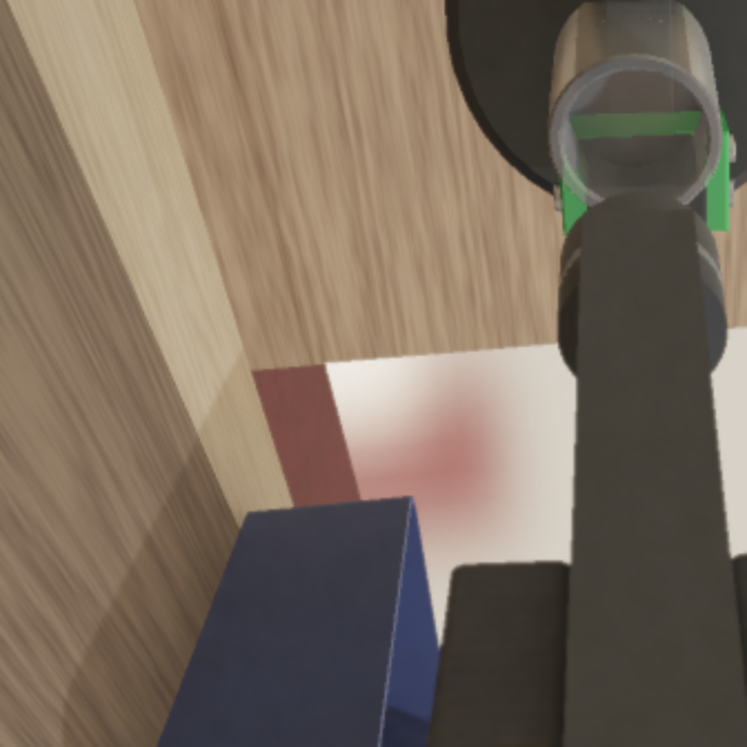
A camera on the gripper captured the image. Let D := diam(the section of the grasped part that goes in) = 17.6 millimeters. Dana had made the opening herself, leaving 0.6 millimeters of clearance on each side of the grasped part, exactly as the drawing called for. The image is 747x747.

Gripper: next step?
It's lined up and straight, so guide it straight in.
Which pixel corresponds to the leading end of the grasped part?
x=639, y=260
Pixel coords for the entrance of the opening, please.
x=635, y=142
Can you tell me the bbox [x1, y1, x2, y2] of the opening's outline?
[563, 71, 706, 206]
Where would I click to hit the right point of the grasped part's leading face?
x=714, y=258
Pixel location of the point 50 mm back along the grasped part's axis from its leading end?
x=651, y=585
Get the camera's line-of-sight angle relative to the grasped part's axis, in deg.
31 degrees
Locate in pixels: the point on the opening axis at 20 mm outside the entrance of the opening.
x=638, y=218
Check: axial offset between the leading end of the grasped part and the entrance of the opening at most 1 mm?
No
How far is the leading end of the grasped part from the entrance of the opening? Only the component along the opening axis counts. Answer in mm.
29.5 mm
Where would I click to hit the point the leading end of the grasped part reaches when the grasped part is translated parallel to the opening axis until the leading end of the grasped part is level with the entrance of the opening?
x=635, y=142
